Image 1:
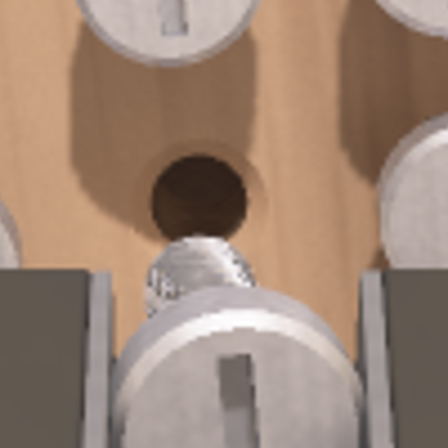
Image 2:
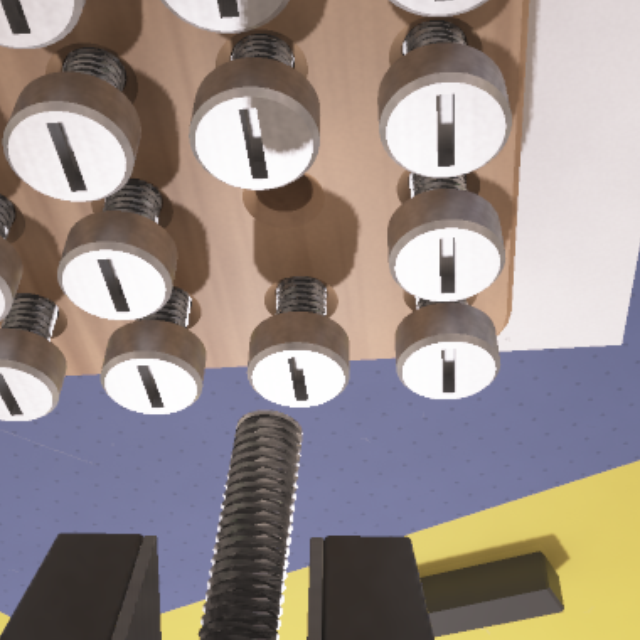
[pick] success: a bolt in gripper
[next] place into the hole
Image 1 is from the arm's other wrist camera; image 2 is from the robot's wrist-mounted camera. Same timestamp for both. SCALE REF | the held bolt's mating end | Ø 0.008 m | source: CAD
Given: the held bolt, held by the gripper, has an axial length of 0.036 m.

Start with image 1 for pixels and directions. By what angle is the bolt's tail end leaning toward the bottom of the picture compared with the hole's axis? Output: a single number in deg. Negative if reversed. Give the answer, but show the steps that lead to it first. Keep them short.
Tip at (198,288)
30 mm back along its center line: (233,412)
If it were straight, that would be at (196,411)
The difference has a component of 1.0 px toward the bottom of the picture
At about 16.07 px/mm, that's 1.0 / 16.07 = 0.1 mm
Its tail end leans asin(0.1 / 30) = 0° that way
Final answer: 0
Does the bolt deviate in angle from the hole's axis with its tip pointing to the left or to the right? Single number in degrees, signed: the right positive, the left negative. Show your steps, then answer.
Tip at (198,288)
30 mm back along its center line: (233,412)
If it were straight, that would be at (196,411)
The difference has a component of 37.3 px to the right
At about 16.8 px/mm, that's 37.3 / 16.8 = 2.2 mm
Its tail end leans asin(2.2 / 30) = 4° that way, so its tip points to the left
Final answer: -4
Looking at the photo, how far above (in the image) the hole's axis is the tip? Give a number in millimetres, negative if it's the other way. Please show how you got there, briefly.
Tip at (198,288), hole at (199,207)
Gap along the axis ≈ 37.5 mm
Pushed straight in, it lands at (200,179)
Its miss has a component of 27.6 px toward the top of the picture
Scale that way ≈ 11.58 px/mm
Offset = 27.6 / 11.58 = 2.4 mm
Final answer: 2.4
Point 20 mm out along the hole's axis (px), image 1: (198,262)
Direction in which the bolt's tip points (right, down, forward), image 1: [-0.07, -0.31, 0.95]
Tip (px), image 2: (269,428)
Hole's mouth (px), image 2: (283,198)
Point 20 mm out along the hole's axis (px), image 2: (277,302)
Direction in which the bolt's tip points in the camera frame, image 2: [0.08, -0.68, 0.73]
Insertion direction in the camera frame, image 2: [0.00, -0.69, 0.73]
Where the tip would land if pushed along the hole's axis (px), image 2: (283,210)
